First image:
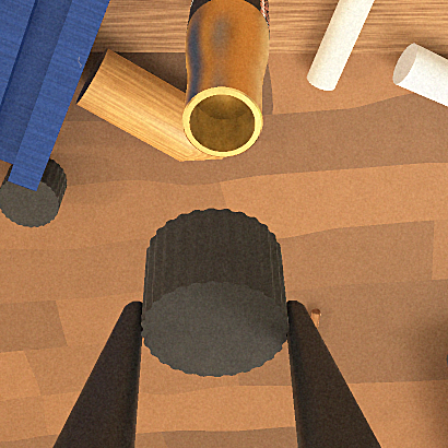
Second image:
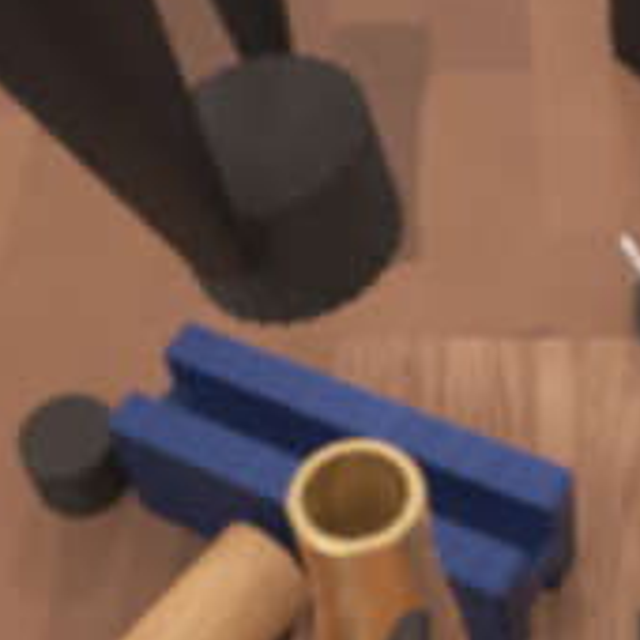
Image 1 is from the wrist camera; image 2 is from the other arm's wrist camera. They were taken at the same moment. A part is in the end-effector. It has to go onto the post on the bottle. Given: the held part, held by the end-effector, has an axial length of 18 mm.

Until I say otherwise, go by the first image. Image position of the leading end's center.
(213,258)
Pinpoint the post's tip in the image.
(222,123)
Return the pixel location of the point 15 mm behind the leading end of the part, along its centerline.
(214,319)
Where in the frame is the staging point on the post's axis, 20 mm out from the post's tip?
(219,168)
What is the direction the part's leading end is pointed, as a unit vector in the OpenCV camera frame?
[-0.01, -0.63, 0.77]
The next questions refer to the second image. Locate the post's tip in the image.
(355,494)
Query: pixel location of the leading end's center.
(298,239)
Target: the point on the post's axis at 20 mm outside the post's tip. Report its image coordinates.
(334,409)
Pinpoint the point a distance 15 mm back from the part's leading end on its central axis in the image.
(260,150)
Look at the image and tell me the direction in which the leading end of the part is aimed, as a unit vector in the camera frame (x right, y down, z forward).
[0.17, 0.59, 0.79]
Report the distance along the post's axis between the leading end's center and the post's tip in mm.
52.5 mm
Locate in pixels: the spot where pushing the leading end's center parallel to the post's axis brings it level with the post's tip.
(359,495)
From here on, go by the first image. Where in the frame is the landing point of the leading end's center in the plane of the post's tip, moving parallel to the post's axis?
(222,121)
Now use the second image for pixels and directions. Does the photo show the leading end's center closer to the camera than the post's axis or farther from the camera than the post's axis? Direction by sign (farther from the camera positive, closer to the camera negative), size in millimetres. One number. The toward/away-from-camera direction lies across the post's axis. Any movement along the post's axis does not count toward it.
-0.3
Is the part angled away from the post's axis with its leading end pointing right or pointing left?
Right
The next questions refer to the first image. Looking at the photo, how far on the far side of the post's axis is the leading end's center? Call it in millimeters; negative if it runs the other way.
-0.6
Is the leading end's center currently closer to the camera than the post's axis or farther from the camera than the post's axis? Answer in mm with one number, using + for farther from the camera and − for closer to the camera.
-0.6
